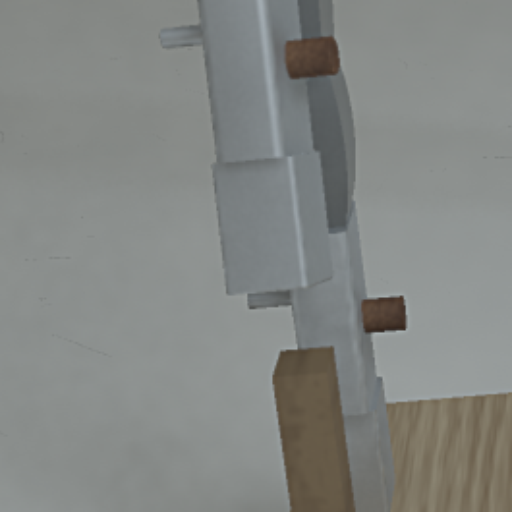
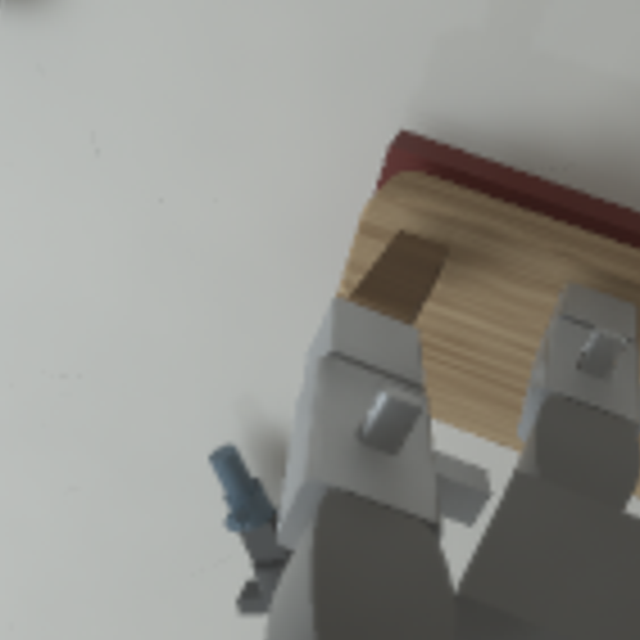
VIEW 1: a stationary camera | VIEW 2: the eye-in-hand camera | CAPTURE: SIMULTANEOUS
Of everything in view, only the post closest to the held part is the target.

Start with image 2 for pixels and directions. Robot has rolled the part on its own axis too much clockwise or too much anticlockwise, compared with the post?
clockwise

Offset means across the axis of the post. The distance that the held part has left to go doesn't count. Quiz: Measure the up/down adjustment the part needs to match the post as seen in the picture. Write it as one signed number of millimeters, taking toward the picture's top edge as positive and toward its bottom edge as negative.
-1 mm

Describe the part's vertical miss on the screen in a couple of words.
Too far up

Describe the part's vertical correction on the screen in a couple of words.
Move it down

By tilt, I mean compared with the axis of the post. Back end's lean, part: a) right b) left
a

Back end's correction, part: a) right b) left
b

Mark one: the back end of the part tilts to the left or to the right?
right

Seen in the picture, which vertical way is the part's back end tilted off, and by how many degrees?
Down, 3°

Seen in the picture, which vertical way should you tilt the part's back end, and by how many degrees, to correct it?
Up, 3°
